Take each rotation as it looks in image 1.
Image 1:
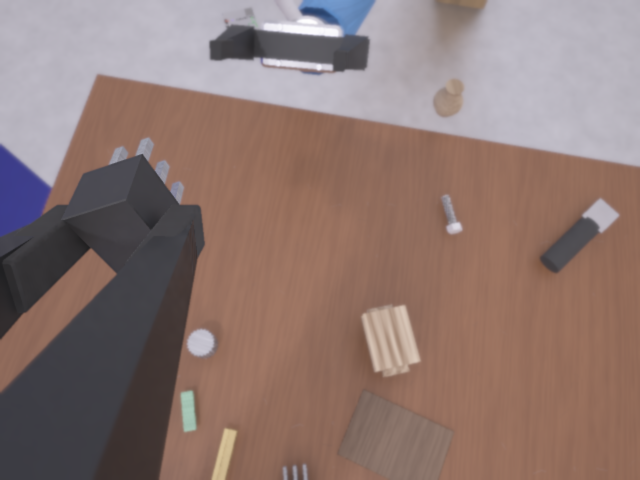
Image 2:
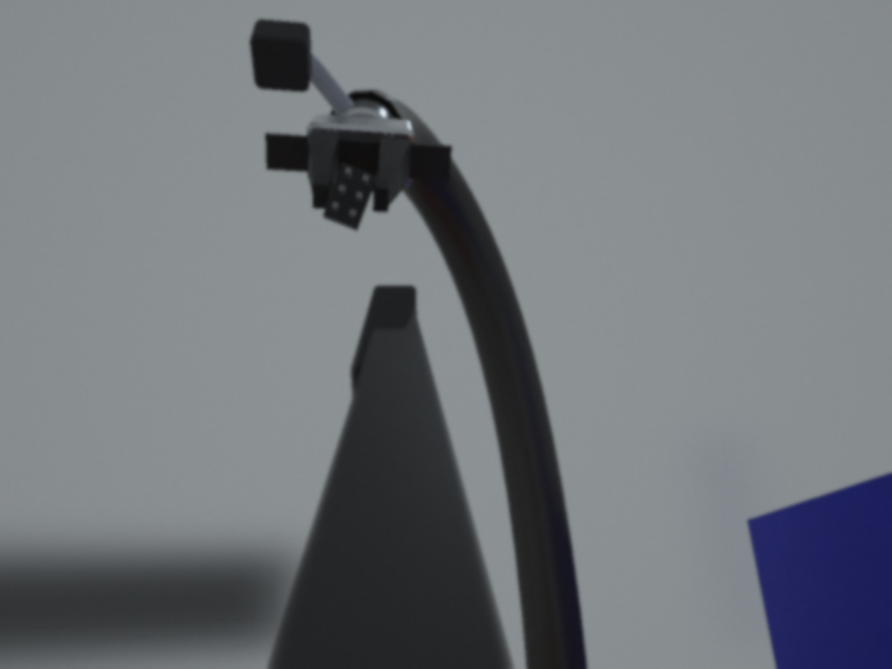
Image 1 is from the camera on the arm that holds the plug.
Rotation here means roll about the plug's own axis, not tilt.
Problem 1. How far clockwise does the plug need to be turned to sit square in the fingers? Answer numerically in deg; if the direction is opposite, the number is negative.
+18
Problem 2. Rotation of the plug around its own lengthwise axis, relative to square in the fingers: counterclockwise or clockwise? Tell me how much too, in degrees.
counterclockwise, 18 degrees
